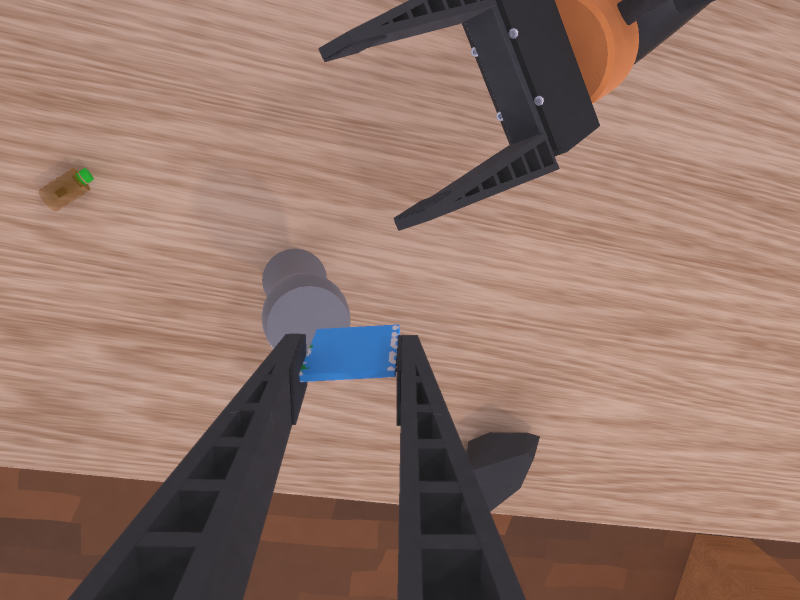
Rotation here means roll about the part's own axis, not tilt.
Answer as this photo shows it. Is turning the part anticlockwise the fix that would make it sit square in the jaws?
No
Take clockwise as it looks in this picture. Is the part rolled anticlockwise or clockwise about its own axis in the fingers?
Anticlockwise
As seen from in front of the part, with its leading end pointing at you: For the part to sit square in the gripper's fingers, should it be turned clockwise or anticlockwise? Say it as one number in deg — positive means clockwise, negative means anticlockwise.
-5
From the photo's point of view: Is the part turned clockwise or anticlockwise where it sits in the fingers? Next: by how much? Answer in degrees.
Anticlockwise, 5°
